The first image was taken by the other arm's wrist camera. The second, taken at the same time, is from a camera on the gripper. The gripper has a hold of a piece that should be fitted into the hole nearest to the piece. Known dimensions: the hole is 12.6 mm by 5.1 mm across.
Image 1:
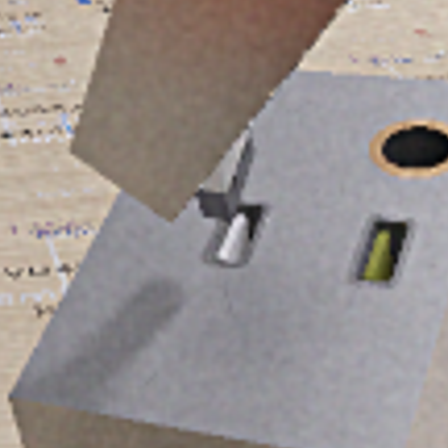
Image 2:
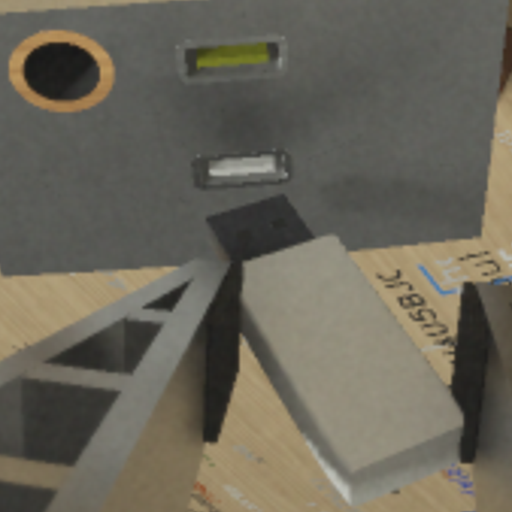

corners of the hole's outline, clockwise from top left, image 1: (232, 203), (265, 207), (240, 264), (206, 259)
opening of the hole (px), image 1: (236, 233)
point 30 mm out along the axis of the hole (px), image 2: (256, 336)

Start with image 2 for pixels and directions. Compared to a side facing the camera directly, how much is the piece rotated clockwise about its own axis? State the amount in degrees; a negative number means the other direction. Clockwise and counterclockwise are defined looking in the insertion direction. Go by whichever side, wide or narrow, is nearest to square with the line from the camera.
21
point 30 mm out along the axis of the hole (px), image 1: (208, 64)

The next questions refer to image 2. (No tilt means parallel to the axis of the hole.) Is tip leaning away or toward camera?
away

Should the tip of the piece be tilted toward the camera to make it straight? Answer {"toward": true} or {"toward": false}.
{"toward": true}

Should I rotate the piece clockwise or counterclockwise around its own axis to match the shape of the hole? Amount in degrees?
counterclockwise, 3°
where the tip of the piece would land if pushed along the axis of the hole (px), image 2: (241, 169)
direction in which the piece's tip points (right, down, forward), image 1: [0.27, 0.56, 0.78]

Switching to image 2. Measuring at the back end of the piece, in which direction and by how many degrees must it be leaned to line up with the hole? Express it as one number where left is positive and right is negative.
+20°
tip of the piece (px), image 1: (229, 184)
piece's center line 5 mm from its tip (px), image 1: (224, 166)
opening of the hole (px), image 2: (242, 170)
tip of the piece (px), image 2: (245, 215)
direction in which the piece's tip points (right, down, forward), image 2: [-0.47, -0.47, 0.75]
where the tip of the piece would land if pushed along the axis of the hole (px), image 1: (237, 232)

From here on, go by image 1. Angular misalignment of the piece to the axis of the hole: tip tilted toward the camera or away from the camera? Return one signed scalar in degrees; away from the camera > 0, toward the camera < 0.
20

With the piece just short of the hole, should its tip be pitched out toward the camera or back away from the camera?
Out toward the camera
